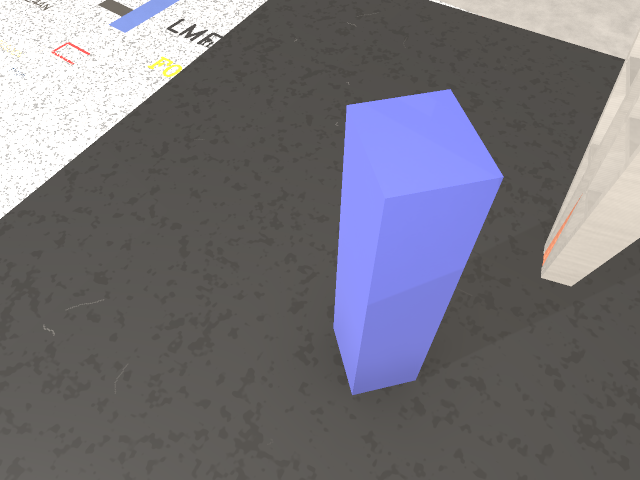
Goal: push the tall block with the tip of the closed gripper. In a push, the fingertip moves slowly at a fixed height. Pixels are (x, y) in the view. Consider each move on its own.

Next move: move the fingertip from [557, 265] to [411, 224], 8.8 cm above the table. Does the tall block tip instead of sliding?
Yes.

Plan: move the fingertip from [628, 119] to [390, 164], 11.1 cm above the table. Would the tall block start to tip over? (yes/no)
yes
